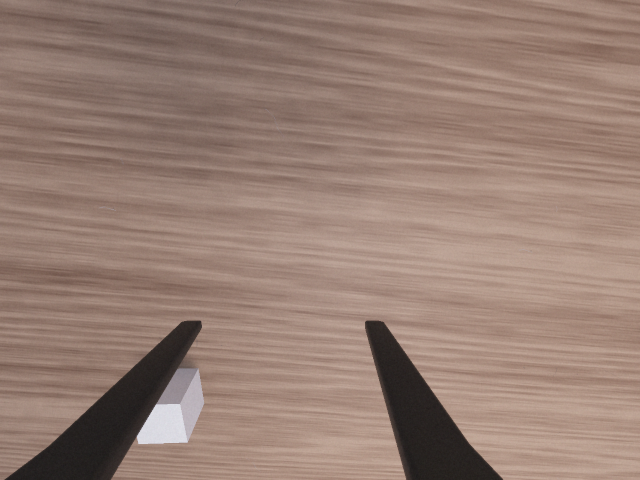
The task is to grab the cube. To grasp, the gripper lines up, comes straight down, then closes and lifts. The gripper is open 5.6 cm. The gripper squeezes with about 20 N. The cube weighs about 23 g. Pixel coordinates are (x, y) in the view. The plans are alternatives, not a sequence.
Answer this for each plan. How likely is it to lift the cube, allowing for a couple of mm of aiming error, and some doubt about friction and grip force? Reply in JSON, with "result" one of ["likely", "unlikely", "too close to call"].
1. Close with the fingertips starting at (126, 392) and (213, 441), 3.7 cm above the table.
{"result": "unlikely"}
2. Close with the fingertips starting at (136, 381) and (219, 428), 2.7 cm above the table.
{"result": "unlikely"}
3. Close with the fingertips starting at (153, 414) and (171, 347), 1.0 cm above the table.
{"result": "too close to call"}
